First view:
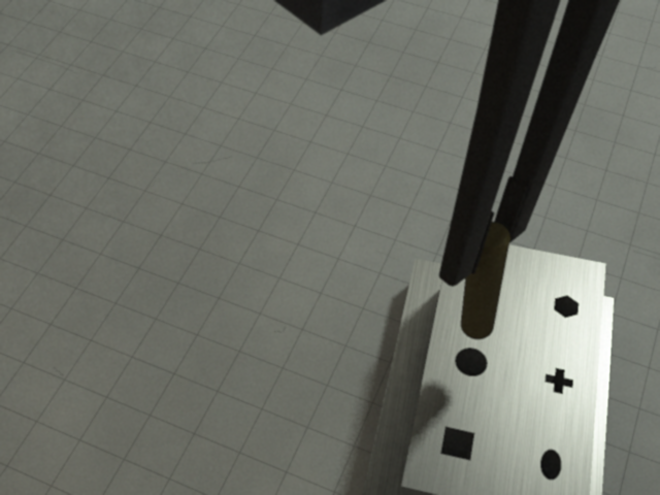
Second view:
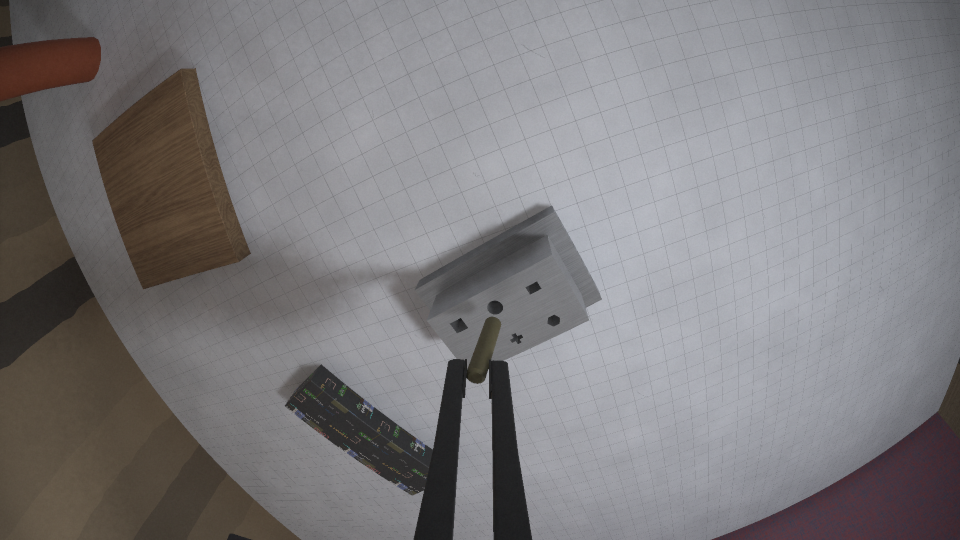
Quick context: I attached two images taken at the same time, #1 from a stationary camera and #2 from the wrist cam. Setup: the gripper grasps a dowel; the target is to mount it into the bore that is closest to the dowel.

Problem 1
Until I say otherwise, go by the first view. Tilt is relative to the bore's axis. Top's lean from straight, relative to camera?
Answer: 6° toward the camera.
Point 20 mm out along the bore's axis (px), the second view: (493, 327)
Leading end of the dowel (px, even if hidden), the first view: (476, 326)
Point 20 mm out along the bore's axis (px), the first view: (482, 323)
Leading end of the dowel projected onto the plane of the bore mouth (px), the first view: (467, 359)
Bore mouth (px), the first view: (471, 361)
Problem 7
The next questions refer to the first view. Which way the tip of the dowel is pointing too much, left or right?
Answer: It points too much to the right.
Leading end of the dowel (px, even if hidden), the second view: (493, 322)
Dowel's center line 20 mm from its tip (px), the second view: (485, 345)
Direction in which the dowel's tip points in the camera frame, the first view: [0.08, 0.51, 0.85]
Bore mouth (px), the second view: (495, 307)
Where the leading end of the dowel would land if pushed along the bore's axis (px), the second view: (494, 305)
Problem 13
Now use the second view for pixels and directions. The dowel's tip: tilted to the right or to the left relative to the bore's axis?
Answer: Right
